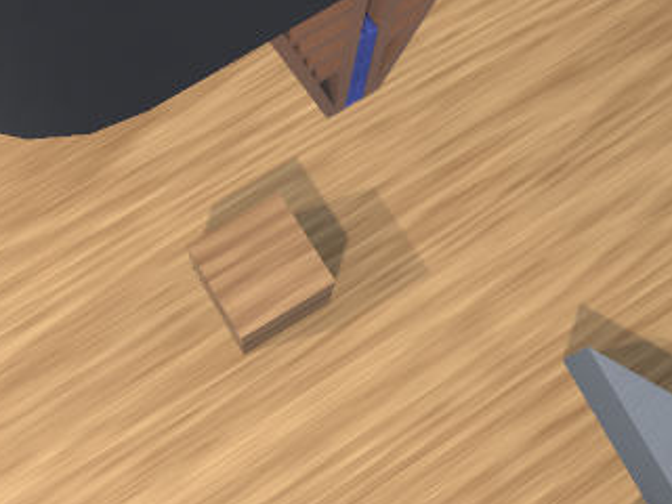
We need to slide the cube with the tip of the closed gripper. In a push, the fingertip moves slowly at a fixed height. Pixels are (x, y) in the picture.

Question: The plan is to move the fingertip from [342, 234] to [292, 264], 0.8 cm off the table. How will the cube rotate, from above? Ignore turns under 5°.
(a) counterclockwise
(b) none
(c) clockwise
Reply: b
